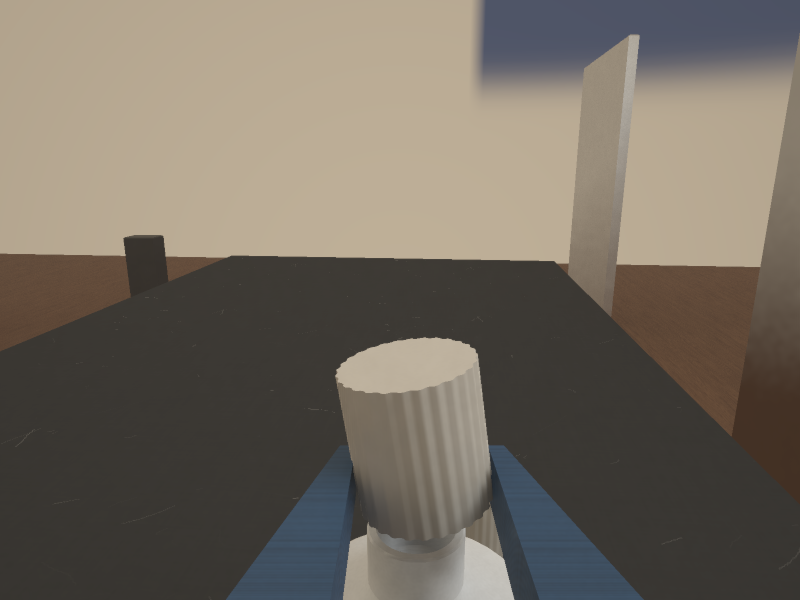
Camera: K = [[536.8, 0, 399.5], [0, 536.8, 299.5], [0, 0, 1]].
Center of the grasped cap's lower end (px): (426,494)
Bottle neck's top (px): (416,525)
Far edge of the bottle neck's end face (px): (416,497)
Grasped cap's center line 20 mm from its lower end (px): (413,410)
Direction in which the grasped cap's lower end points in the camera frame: [0.14, 0.96, 0.25]
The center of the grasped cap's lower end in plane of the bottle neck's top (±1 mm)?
No
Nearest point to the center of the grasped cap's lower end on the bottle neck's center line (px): (416,474)
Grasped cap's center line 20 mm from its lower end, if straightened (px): (427,409)
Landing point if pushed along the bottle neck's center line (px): (425,548)
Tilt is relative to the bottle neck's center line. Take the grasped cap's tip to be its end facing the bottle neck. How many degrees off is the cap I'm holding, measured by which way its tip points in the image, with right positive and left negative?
8°
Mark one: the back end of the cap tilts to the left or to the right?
left
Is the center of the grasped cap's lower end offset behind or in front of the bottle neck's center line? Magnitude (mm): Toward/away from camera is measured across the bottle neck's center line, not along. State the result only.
7.6 mm in front
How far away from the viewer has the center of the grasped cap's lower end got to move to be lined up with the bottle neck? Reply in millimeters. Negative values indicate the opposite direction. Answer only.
7.6
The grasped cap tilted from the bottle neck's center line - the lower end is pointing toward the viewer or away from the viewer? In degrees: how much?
1 degree away
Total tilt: 8 degrees
